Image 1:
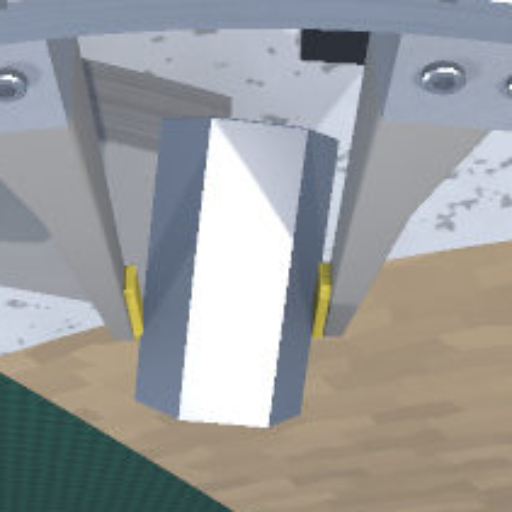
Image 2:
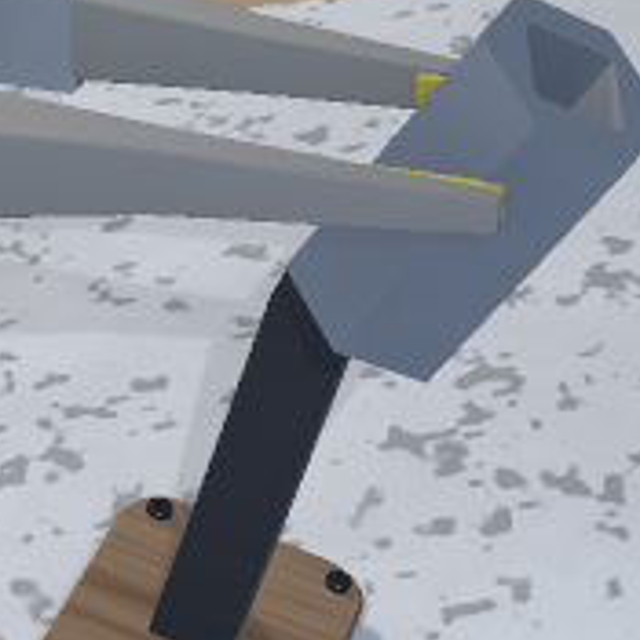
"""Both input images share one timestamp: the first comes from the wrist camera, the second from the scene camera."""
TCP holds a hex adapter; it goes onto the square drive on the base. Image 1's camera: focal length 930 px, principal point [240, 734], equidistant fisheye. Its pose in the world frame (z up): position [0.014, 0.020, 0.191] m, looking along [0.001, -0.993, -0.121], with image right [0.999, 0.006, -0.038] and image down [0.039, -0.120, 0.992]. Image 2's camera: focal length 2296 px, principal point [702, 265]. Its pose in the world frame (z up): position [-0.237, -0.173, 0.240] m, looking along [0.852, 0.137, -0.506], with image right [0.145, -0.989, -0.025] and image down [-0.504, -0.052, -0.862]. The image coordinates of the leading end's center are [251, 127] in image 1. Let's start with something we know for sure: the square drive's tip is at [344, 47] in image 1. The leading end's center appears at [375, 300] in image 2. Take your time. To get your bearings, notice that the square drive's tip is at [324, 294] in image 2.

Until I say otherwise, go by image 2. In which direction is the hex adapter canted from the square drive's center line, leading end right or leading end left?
left
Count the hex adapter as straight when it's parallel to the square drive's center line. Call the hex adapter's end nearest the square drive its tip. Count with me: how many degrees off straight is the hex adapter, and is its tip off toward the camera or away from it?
6 degrees, away from the camera.
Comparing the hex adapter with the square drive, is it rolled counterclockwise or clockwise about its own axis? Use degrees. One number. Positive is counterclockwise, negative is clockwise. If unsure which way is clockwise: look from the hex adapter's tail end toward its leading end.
23
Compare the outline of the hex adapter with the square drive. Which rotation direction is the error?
Counterclockwise
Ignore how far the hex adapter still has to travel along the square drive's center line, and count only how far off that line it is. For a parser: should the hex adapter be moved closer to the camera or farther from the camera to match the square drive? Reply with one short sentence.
It should be moved farther from the camera.
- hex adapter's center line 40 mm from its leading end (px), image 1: [222, 368]
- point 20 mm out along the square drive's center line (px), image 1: [342, 164]
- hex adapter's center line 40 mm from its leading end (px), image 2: [544, 110]
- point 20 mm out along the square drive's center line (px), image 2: [367, 181]
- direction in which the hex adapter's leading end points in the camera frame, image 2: [-0.59, 0.59, 0.55]
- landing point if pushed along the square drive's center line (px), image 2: [349, 366]
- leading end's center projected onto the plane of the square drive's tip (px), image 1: [254, 62]
